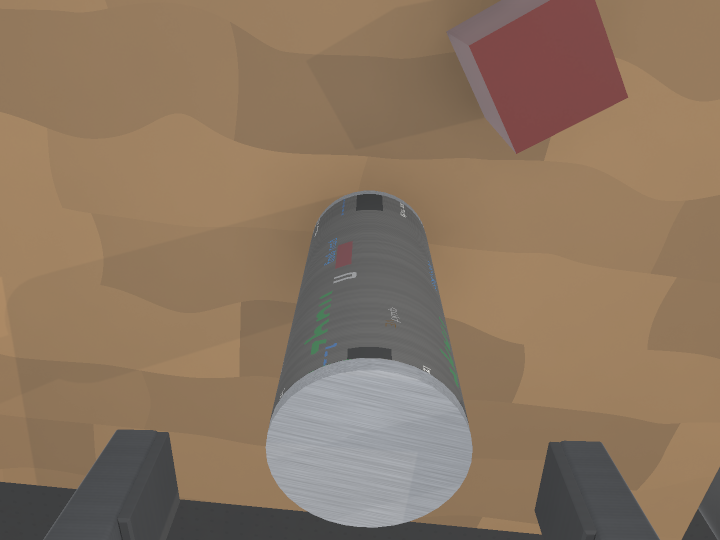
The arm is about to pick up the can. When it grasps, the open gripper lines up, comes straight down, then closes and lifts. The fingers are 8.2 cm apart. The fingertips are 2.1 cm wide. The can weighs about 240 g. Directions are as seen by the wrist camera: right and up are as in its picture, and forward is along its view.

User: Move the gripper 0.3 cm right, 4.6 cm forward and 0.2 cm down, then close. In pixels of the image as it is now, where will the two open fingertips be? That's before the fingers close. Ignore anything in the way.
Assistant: (231, 424) and (502, 431)

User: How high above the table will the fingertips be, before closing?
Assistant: 11.0 cm

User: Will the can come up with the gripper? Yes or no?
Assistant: Yes

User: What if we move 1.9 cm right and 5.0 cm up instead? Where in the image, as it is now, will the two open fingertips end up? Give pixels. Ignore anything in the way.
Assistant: (260, 246) and (626, 254)

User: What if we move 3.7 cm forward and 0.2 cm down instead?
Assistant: (216, 431) and (500, 439)

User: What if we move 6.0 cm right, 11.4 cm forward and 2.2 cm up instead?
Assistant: (403, 322) and (598, 327)
